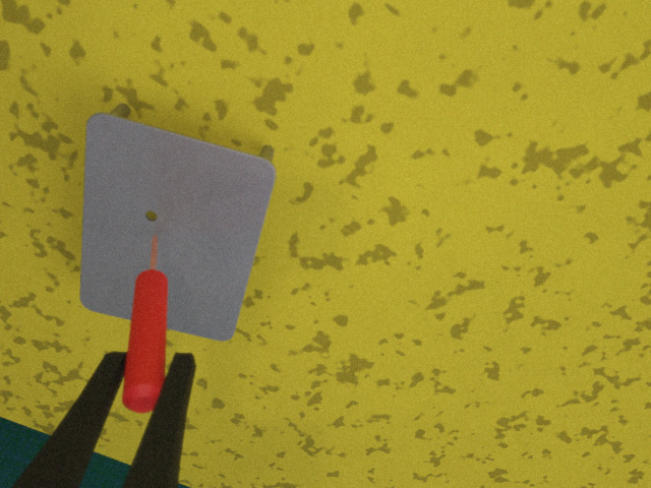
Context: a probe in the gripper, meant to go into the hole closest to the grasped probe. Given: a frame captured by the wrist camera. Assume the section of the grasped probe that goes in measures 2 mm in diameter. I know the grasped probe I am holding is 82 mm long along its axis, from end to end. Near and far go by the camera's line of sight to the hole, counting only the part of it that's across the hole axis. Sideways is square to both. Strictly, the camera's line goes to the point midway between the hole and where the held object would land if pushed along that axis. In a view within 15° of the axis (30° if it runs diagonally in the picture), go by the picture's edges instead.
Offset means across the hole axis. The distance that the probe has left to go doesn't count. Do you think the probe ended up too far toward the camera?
No
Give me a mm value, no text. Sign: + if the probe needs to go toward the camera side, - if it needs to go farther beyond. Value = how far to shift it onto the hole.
6
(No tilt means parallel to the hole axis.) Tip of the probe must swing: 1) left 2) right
2
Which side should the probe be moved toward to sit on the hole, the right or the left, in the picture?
left
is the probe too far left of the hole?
no
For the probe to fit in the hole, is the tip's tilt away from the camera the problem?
Yes
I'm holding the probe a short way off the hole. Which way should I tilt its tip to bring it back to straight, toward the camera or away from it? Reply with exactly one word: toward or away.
toward
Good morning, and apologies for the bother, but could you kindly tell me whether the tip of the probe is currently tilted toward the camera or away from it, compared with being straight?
Away
